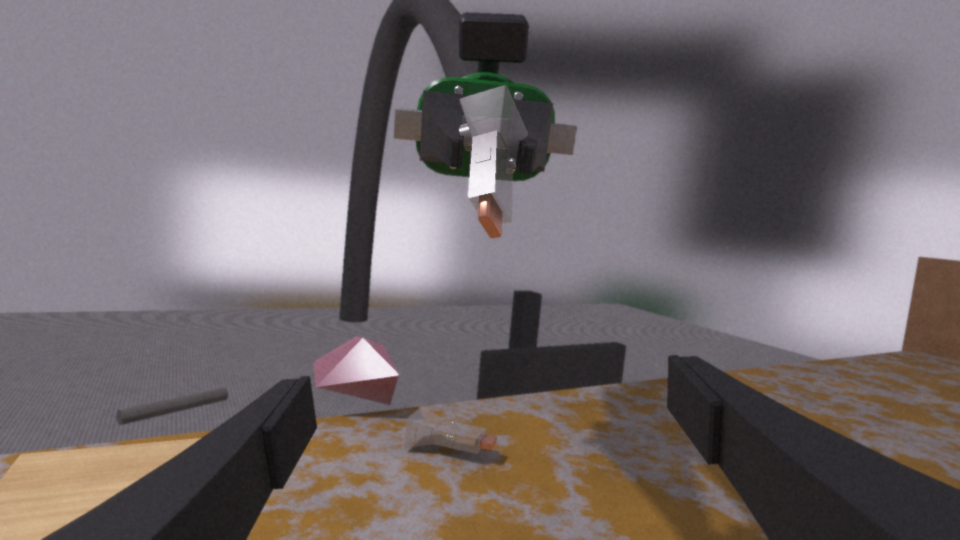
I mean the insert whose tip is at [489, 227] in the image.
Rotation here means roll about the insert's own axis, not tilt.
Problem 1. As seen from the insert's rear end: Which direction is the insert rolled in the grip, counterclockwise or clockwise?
clockwise
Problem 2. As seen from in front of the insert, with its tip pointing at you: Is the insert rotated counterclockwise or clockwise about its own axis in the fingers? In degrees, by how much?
counterclockwise, 27°
